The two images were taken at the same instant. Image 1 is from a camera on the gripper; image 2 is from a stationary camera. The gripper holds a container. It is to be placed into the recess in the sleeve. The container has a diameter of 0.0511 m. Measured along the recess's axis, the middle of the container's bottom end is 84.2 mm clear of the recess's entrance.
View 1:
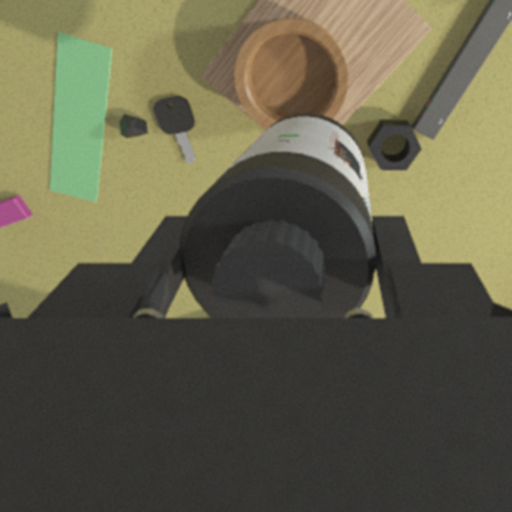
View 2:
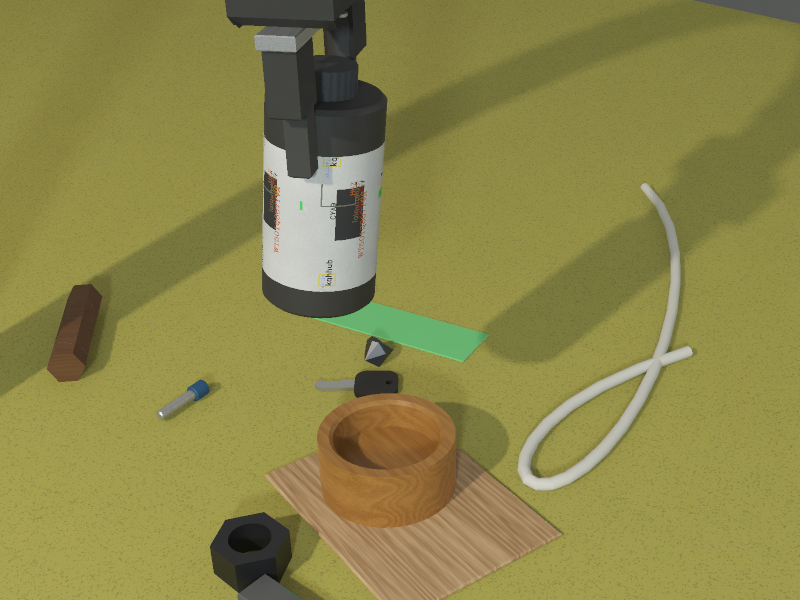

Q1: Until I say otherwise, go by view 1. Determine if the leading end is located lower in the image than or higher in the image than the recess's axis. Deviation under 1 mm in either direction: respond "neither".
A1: Lower

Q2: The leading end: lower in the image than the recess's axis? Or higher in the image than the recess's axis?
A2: Lower

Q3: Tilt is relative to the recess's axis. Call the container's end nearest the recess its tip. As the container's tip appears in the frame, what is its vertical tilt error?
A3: Tip tilted down

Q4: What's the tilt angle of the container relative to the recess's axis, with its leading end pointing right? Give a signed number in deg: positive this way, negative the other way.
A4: 3

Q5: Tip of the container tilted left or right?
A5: Right

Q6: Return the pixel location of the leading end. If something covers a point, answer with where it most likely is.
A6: [308, 168]

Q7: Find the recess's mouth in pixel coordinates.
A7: [291, 80]

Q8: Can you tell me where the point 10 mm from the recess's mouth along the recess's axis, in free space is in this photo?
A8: [290, 83]

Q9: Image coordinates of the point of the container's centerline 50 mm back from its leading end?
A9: [295, 206]

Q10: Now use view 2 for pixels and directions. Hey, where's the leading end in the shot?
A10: [318, 293]

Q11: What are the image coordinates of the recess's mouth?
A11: [386, 433]

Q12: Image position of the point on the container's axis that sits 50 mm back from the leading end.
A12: [322, 190]

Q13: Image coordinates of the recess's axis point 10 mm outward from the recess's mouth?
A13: [385, 416]

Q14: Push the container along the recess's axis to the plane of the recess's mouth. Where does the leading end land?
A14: [330, 441]

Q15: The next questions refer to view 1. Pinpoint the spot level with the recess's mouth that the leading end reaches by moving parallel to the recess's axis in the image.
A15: [312, 122]

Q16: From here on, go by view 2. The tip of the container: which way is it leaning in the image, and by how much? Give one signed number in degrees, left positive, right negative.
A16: 6°

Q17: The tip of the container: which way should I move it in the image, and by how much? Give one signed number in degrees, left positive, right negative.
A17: -6°

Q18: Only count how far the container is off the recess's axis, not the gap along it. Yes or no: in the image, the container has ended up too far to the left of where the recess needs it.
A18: Yes
